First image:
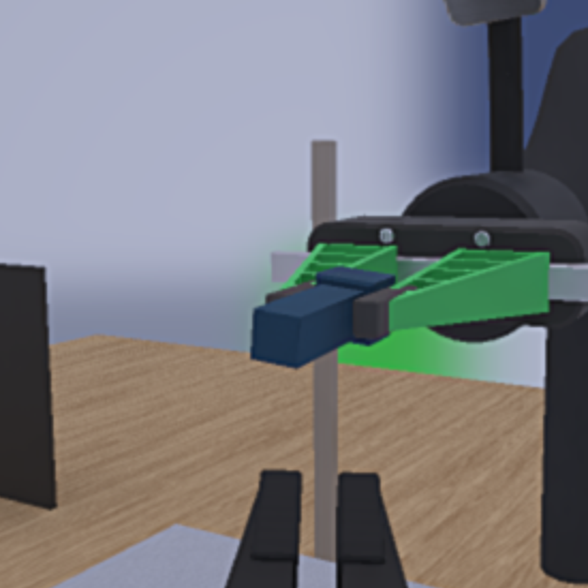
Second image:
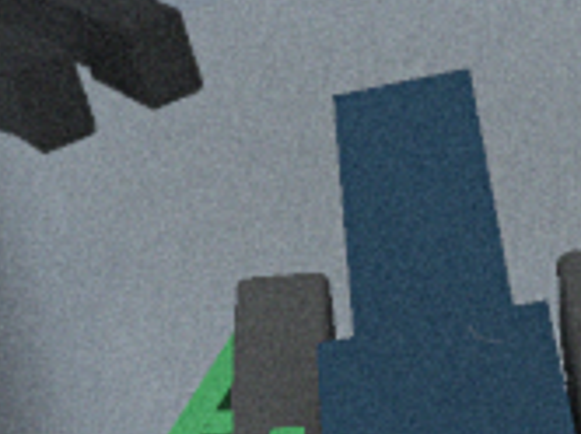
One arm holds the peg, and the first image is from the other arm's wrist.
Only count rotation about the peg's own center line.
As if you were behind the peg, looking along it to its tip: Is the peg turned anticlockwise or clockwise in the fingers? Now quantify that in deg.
anticlockwise, 6°

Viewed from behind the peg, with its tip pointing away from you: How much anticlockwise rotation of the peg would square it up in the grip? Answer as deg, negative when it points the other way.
-6

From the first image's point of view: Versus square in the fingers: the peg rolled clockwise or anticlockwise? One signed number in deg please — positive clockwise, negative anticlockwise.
6

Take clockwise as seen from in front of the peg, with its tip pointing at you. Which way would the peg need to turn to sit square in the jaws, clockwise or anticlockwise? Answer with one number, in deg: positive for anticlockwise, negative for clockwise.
6
